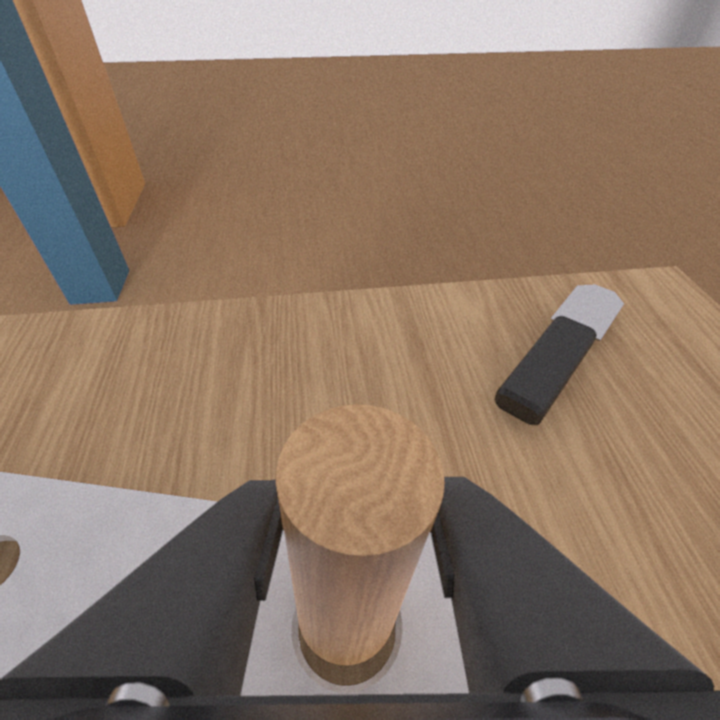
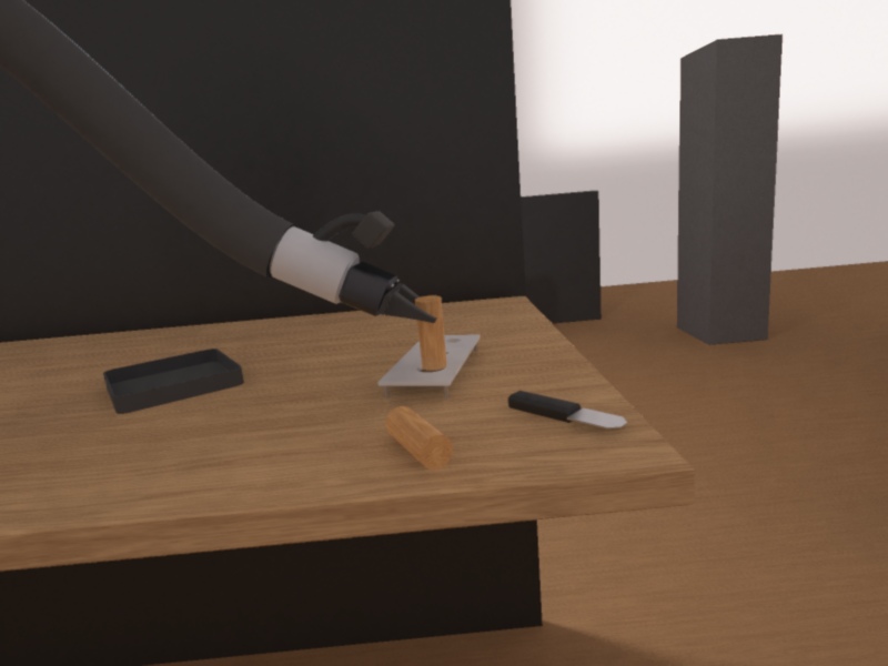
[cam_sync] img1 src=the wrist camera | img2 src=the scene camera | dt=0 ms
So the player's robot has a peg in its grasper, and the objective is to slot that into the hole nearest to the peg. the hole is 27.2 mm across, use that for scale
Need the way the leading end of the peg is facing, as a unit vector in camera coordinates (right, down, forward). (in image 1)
[-0.05, 0.70, 0.71]
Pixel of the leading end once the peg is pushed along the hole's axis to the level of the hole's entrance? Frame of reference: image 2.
(434, 367)
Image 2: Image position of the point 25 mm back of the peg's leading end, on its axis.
(432, 343)
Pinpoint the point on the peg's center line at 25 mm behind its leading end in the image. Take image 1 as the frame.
(349, 575)
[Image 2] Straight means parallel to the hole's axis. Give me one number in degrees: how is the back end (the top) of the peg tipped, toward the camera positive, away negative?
+3°
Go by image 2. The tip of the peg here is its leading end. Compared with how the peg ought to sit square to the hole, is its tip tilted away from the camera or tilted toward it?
Away from the camera
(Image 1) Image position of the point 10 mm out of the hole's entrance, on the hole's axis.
(346, 613)
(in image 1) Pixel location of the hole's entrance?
(347, 624)
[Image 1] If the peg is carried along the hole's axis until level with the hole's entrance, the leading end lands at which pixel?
(346, 609)
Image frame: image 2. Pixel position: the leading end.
(434, 365)
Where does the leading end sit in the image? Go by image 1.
(346, 607)
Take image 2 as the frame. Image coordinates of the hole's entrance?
(431, 367)
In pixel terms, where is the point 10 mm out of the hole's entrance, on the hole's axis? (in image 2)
(430, 358)
